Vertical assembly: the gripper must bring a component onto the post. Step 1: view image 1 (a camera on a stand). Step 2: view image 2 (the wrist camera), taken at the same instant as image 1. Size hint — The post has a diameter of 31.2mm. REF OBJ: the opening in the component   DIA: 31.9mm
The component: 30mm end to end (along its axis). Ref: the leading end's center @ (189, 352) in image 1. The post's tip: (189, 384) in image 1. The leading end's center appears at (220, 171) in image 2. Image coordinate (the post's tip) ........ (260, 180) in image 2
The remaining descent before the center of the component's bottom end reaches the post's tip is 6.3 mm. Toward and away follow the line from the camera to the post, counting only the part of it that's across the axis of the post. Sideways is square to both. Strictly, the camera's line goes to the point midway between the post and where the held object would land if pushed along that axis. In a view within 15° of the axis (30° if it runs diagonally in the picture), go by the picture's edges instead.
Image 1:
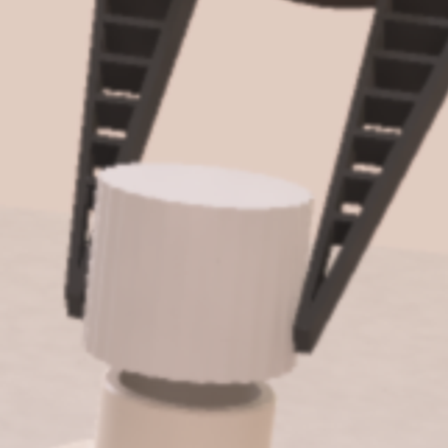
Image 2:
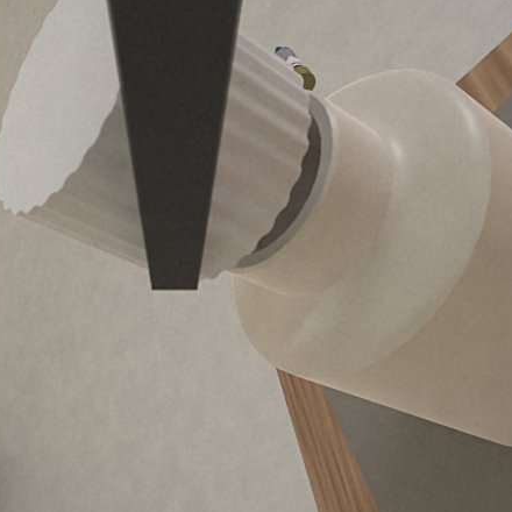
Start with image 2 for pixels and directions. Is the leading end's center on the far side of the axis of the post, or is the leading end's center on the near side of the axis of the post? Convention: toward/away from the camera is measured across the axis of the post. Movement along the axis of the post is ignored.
Far side
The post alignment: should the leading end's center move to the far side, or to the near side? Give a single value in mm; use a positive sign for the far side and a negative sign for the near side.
-1.9
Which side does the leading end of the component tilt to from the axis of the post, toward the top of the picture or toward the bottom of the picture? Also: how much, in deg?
1° down
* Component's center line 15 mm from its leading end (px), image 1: (197, 268)
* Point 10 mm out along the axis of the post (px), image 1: (196, 328)
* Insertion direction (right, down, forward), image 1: [-0.12, 0.99, 0.11]
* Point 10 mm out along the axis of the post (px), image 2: (214, 155)
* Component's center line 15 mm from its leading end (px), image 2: (146, 130)
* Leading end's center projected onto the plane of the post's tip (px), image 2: (249, 186)
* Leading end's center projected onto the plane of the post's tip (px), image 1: (185, 387)
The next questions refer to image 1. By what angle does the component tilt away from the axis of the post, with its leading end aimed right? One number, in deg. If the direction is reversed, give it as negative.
1
